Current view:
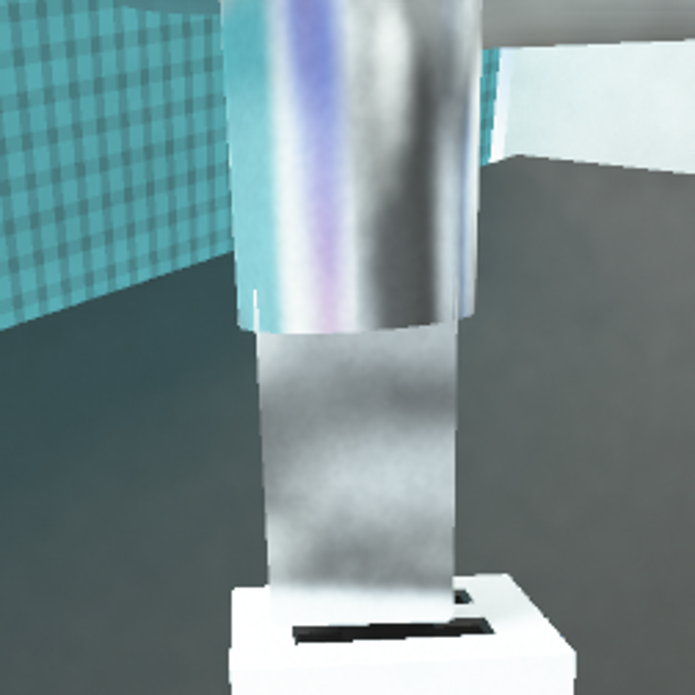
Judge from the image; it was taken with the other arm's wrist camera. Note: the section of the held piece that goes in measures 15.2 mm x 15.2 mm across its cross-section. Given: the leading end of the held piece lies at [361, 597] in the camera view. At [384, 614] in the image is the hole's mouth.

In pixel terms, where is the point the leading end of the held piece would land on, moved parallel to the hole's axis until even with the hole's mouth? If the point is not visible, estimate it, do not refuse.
[362, 621]
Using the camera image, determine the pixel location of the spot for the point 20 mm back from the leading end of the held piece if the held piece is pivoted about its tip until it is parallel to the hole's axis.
[358, 360]
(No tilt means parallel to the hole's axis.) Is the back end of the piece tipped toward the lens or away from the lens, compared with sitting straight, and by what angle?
Toward the lens, 4°
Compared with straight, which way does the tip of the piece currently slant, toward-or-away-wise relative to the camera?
Away from the camera
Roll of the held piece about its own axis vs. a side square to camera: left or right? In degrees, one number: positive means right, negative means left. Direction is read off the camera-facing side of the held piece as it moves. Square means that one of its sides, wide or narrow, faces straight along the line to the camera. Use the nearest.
0
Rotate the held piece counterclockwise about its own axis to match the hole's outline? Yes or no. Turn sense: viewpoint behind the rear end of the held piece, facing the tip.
yes
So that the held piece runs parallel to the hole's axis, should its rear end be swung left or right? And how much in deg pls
0 deg
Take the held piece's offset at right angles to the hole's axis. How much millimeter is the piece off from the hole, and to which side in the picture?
2.1 mm to the left
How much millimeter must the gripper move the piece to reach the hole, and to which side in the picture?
2.1 mm to the right
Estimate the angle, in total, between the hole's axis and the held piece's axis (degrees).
4
